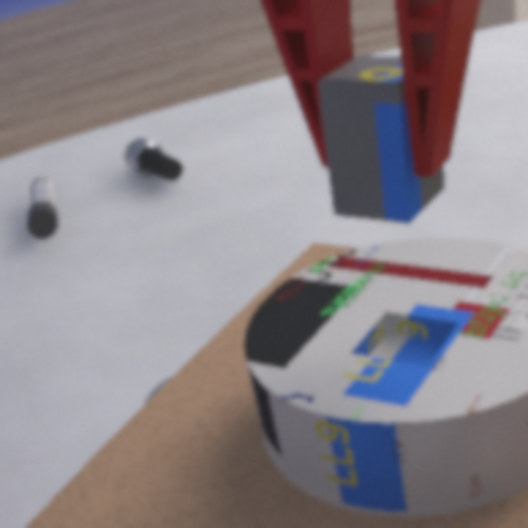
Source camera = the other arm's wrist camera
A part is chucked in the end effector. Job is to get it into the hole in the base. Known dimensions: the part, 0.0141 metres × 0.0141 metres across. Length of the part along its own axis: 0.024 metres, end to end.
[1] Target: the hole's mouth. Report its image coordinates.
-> (405, 337)
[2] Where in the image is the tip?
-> (390, 203)
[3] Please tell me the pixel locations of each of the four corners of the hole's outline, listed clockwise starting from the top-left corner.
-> (386, 311), (459, 322), (426, 366), (349, 353)
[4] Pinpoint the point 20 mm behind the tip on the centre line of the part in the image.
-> (380, 91)
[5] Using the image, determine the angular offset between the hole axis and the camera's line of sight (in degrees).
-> 58°
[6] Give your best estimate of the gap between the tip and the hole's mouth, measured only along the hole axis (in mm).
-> 25.8 mm
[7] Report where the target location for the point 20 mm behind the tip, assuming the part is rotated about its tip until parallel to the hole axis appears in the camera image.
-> (380, 91)
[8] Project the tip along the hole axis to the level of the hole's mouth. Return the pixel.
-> (404, 333)
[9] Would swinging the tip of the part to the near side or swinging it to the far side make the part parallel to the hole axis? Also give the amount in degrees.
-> 0°
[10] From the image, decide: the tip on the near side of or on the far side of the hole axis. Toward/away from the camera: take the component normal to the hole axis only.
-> Far side
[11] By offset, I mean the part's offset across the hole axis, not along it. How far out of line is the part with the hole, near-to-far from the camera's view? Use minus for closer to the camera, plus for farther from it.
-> +1.4 mm
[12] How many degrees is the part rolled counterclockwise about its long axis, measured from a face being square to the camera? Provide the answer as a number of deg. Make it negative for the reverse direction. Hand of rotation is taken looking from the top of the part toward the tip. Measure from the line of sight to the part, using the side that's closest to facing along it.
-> -28
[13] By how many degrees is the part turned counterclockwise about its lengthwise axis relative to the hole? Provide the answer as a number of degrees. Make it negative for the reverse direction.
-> 0
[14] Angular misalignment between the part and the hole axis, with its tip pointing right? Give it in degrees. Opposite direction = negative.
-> 0
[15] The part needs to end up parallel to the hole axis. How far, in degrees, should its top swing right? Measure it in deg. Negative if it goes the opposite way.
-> 0
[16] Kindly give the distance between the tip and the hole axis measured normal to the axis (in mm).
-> 1.4 mm
